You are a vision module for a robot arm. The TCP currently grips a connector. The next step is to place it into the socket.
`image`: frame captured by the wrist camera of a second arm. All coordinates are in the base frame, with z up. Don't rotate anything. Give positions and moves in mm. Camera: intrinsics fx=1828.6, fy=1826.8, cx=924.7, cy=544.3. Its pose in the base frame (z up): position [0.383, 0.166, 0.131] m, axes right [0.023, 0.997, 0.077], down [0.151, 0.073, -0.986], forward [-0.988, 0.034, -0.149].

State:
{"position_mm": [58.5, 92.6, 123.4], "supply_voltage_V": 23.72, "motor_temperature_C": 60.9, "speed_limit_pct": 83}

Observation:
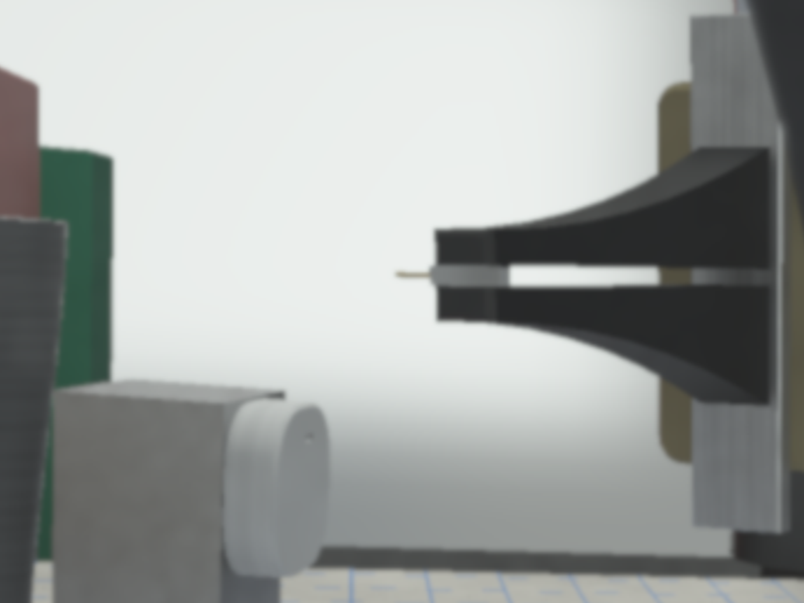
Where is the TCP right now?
[58.5, 92.6, 123.4]
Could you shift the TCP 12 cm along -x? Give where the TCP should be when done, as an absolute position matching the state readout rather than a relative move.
[-61.5, 92.6, 123.4]
